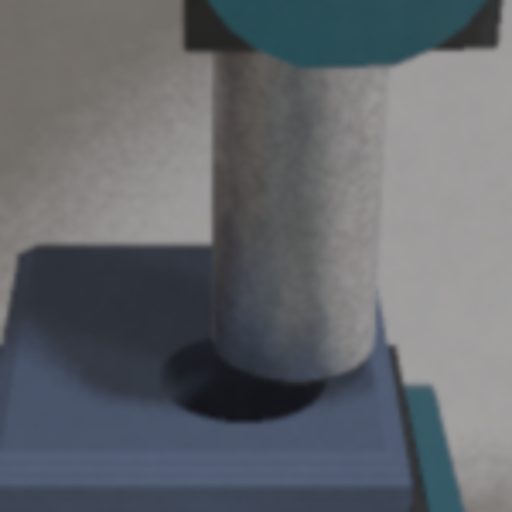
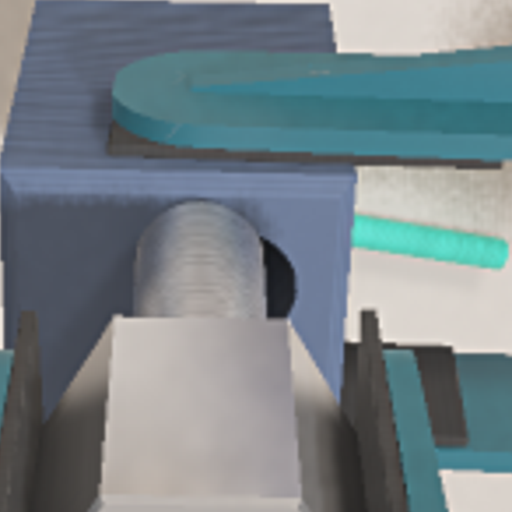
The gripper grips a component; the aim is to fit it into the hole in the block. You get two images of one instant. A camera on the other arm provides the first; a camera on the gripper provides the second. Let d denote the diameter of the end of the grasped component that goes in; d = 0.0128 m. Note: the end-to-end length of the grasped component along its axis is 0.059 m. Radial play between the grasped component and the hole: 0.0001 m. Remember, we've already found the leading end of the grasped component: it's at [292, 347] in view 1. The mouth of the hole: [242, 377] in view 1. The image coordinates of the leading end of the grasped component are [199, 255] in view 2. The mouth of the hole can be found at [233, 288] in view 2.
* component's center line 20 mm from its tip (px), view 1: [298, 113]
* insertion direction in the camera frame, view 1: [0.00, 0.85, 0.53]
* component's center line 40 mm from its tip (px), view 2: [198, 486]
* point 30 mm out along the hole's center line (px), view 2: [237, 453]
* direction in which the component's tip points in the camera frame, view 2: [0.02, -0.53, 0.85]
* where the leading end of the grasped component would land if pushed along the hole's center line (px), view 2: [199, 252]
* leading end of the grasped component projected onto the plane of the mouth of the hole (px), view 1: [292, 353]
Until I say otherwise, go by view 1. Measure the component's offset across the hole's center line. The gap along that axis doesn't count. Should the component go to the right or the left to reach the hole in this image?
The left
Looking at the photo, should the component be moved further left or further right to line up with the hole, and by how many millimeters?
Further left, 3.9 mm
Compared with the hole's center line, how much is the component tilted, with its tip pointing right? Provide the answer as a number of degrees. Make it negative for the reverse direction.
0.2
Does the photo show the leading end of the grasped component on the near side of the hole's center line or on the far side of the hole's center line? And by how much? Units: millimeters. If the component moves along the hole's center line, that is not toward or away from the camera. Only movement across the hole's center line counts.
far side, 3.7 mm
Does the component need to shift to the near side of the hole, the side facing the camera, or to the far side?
near
